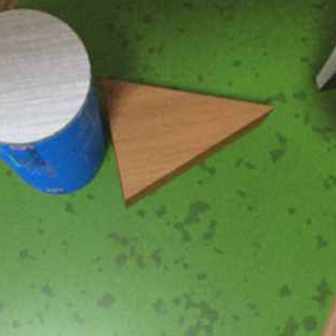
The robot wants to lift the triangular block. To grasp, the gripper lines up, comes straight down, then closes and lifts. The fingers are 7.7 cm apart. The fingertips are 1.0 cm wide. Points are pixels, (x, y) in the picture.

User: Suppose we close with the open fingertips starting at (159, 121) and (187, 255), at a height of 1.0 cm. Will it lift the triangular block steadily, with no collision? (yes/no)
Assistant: no
